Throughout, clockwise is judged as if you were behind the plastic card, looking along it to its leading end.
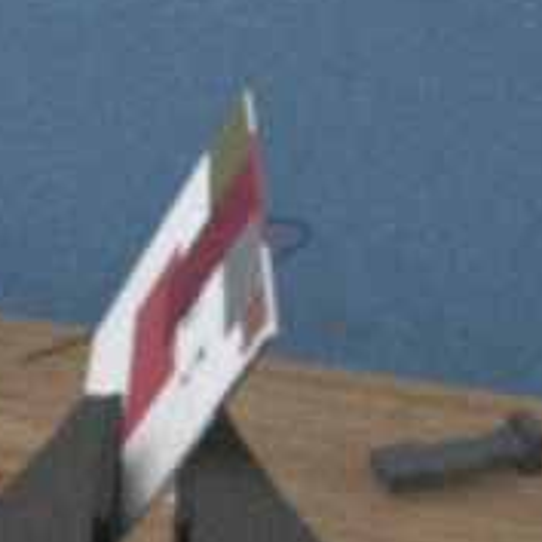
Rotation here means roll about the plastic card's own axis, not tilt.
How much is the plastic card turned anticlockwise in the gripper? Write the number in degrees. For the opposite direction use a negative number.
-28
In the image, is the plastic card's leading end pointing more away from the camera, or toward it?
Away
